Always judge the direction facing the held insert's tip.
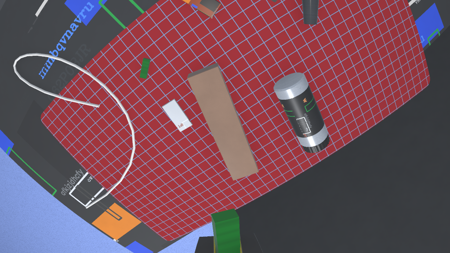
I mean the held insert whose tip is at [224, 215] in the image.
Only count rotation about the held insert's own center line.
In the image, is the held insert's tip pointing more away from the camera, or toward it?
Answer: toward

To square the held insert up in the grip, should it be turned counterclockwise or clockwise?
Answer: clockwise
